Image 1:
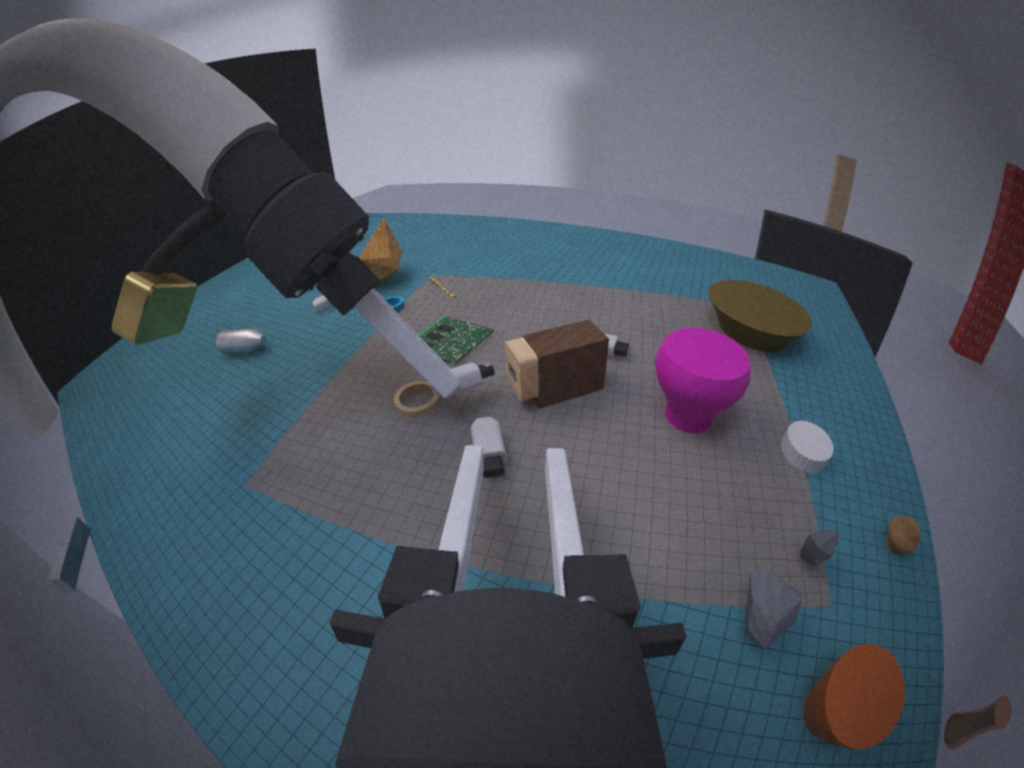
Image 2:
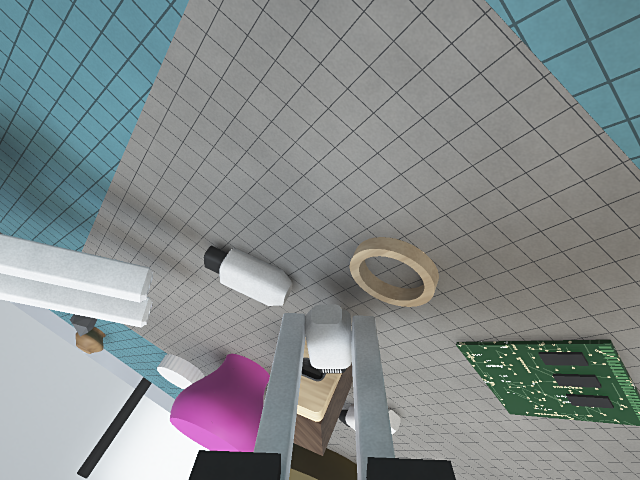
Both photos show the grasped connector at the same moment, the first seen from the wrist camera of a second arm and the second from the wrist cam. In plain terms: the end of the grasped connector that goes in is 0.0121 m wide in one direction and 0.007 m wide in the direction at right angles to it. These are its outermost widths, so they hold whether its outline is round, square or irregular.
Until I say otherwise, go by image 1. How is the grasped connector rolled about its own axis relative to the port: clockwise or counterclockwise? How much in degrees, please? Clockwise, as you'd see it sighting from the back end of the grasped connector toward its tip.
21 degrees counterclockwise
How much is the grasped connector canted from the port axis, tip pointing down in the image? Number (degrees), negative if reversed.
-3
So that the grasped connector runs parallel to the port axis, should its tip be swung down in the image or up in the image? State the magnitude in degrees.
3 degrees down
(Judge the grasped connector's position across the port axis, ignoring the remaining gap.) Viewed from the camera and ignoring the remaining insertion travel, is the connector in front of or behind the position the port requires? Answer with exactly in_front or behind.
behind
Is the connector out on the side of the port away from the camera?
Yes
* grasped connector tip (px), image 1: (491, 368)
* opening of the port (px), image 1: (512, 372)
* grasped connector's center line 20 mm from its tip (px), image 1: (461, 378)
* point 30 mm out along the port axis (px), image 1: (465, 384)
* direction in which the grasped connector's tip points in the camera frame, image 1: [0.91, -0.31, 0.28]
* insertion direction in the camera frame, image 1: [0.93, -0.26, 0.25]
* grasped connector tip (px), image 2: (332, 365)
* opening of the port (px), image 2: (311, 369)
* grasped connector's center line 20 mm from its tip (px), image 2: (329, 341)
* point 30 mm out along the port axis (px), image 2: (308, 336)
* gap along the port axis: 10.4 mm
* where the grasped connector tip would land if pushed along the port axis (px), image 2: (332, 376)
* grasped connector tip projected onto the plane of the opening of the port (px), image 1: (506, 364)
